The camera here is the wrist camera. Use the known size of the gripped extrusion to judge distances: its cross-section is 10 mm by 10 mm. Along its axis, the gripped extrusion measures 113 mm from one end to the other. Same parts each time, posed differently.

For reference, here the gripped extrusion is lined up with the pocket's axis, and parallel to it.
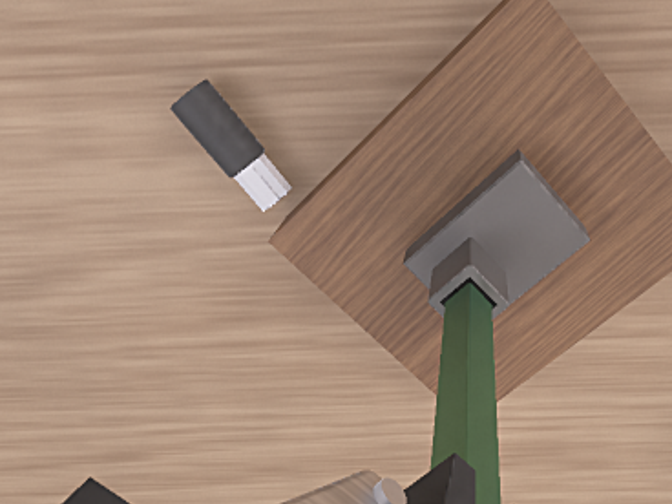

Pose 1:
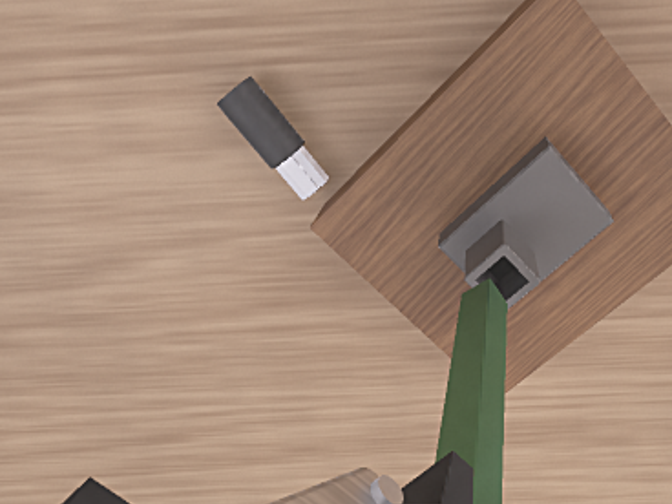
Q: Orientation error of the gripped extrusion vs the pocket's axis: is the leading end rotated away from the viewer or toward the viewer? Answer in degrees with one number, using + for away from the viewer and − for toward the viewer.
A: -1
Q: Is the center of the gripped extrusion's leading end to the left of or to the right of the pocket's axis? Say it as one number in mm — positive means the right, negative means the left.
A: -6
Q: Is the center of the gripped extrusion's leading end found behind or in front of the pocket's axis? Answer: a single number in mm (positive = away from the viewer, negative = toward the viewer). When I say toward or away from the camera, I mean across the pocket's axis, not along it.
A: -2
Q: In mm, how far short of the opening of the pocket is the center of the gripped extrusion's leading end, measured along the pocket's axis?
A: 18 mm

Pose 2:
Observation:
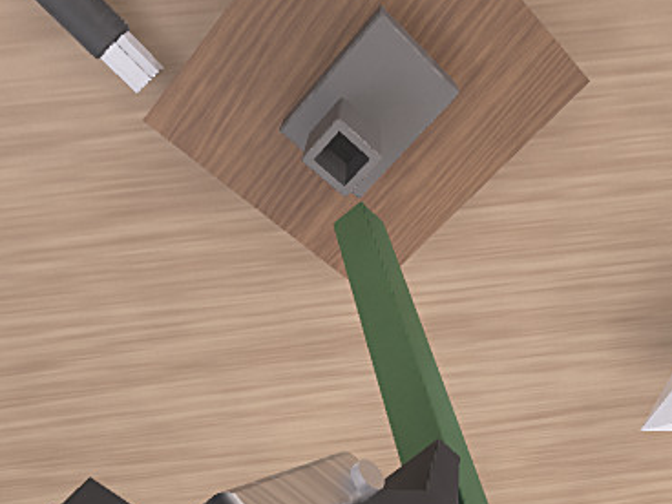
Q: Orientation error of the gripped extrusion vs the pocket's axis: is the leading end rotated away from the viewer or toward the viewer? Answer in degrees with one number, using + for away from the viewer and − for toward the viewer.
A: -8
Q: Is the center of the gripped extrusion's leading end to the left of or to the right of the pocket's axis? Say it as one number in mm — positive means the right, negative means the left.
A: 7
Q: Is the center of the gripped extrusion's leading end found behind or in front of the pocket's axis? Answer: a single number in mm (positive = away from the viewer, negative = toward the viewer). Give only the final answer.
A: 4
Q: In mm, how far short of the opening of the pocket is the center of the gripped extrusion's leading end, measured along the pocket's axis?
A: 37 mm

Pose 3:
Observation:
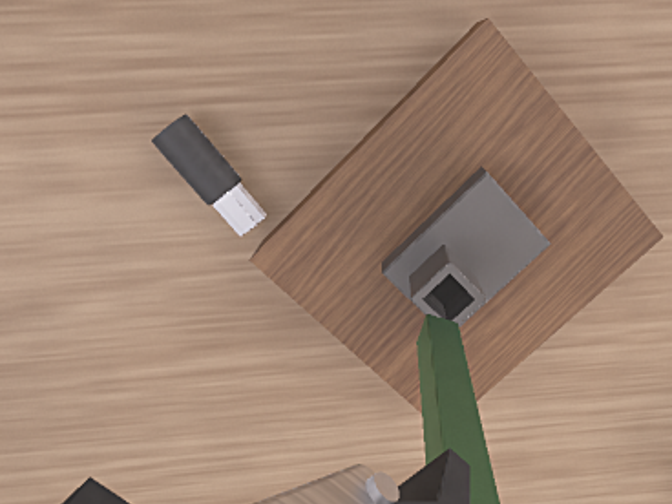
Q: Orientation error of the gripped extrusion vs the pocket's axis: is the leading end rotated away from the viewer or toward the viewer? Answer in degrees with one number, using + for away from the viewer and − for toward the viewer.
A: 0
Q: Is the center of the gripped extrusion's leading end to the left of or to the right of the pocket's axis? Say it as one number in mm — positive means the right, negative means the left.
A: -6
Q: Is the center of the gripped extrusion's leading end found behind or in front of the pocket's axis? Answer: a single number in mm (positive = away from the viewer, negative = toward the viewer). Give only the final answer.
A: 3
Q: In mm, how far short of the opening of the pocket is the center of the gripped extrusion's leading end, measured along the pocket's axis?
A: 19 mm

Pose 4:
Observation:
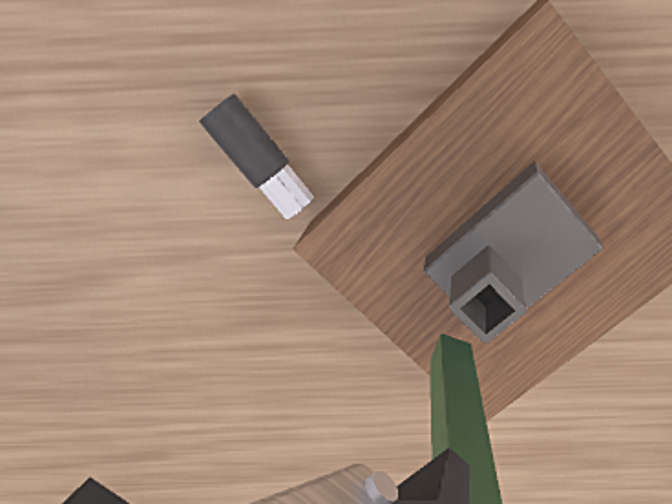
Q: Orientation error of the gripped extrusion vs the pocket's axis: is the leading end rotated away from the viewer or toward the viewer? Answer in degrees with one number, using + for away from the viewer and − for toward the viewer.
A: 10
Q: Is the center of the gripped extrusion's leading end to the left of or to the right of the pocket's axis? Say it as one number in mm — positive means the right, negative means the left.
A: -11
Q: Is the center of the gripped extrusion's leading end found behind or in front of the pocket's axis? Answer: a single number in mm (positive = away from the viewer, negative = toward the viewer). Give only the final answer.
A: 10
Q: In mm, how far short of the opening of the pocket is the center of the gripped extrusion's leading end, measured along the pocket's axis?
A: 10 mm

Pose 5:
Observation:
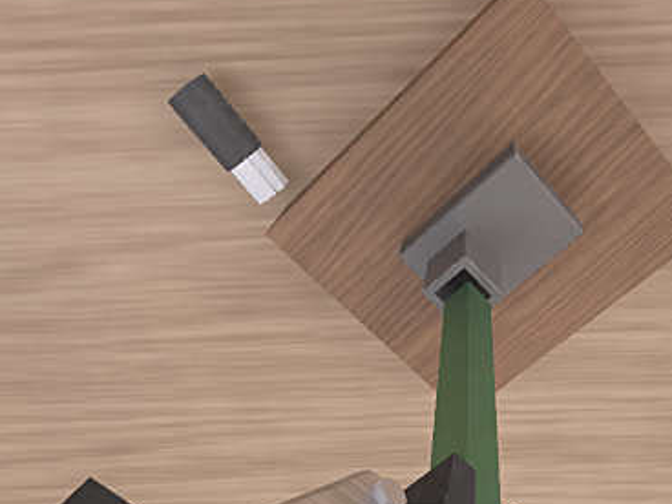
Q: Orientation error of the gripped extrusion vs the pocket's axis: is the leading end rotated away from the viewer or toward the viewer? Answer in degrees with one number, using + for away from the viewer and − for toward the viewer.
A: 0
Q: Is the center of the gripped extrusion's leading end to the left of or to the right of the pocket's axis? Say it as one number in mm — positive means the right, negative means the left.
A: 1
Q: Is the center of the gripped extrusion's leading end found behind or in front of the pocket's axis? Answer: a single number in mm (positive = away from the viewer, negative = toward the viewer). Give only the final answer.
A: 1
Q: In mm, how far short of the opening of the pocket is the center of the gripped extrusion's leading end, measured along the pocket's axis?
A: 4 mm
